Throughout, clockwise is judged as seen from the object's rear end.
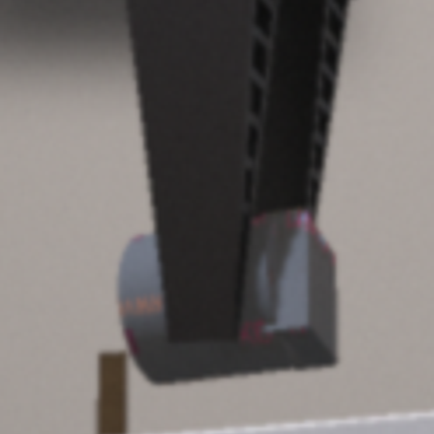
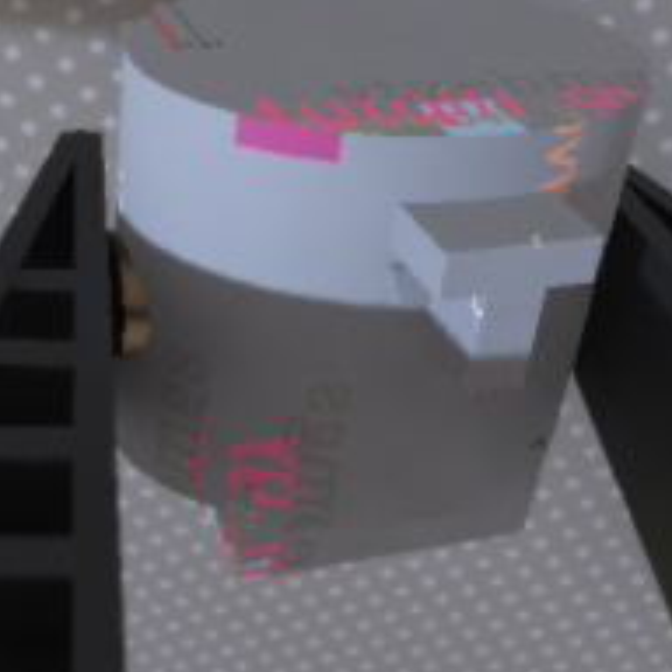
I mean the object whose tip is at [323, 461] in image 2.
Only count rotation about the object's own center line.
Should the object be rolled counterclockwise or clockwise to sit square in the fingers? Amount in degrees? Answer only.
clockwise, 13 degrees
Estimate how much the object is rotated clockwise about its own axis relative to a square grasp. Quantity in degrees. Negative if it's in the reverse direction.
-13
